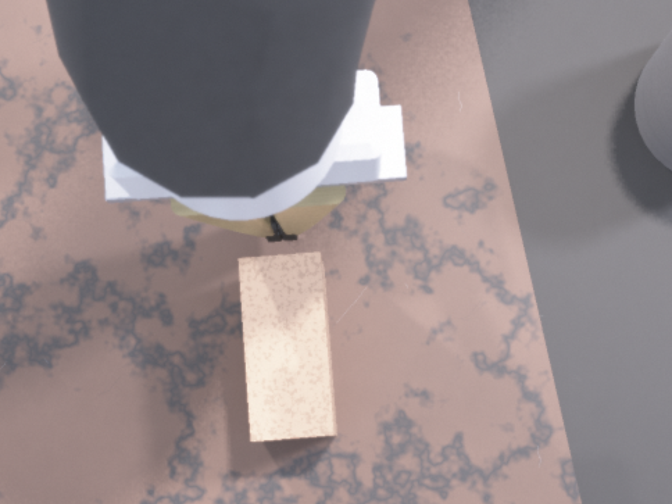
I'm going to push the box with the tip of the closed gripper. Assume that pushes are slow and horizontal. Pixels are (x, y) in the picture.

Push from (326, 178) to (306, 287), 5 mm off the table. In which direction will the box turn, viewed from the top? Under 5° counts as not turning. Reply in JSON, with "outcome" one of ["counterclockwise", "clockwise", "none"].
{"outcome": "none"}
